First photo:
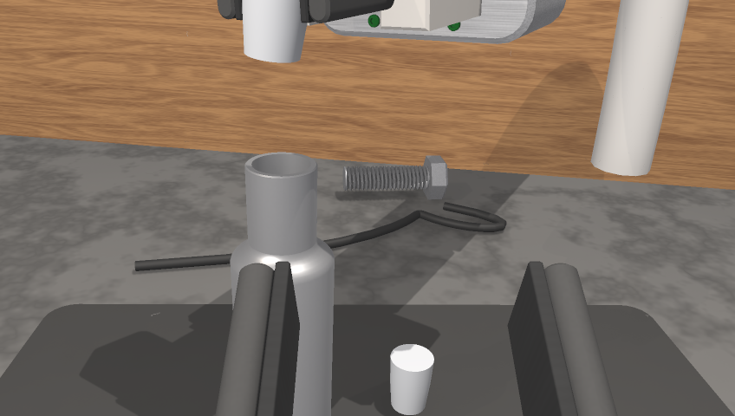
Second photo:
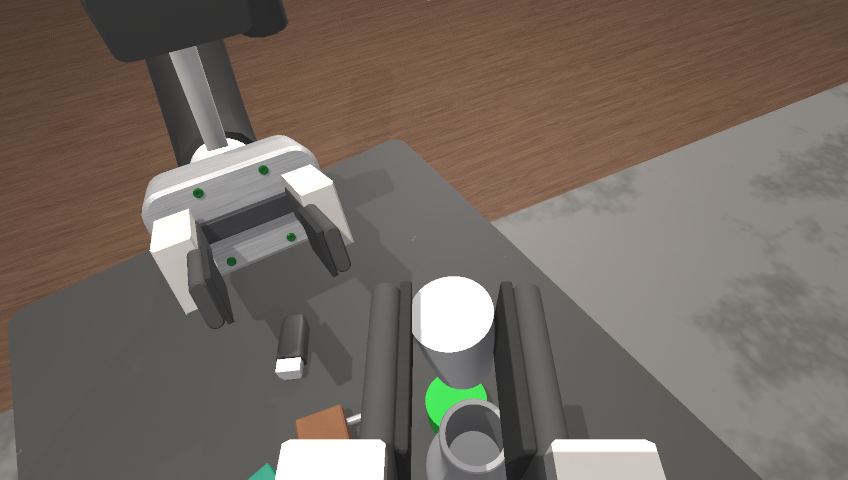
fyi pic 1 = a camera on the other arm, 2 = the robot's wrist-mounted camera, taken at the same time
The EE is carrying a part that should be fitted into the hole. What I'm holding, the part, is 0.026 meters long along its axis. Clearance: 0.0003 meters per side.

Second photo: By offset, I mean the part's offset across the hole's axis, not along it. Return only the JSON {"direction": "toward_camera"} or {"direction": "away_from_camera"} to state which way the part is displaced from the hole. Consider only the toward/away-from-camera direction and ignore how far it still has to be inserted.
{"direction": "away_from_camera"}

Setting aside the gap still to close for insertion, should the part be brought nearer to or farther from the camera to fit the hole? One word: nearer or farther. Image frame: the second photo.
nearer

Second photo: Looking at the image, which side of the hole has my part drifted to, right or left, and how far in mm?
Left, 3.8 mm

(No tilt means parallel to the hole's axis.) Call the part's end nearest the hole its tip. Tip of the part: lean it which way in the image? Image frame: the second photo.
Left

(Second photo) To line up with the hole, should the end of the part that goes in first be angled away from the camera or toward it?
toward
